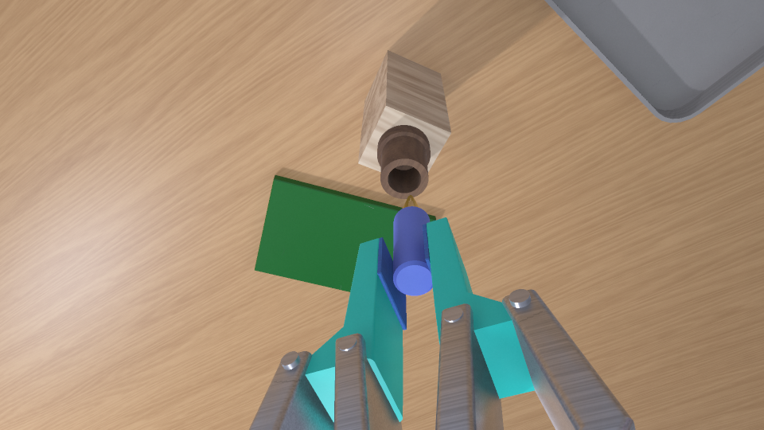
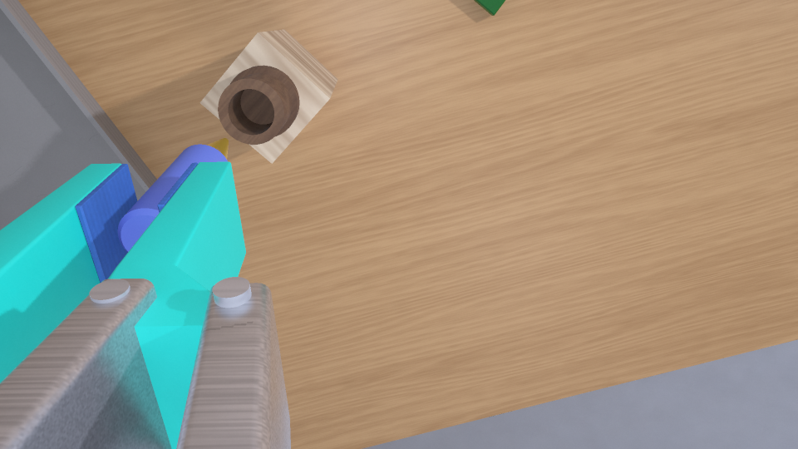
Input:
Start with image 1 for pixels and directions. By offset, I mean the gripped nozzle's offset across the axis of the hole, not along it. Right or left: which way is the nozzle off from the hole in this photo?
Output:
It's off to the right.

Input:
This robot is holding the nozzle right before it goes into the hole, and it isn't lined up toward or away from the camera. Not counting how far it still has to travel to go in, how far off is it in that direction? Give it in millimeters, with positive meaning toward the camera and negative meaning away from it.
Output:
+6 mm

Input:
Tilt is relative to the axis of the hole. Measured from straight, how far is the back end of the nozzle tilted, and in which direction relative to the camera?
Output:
9°, toward the camera
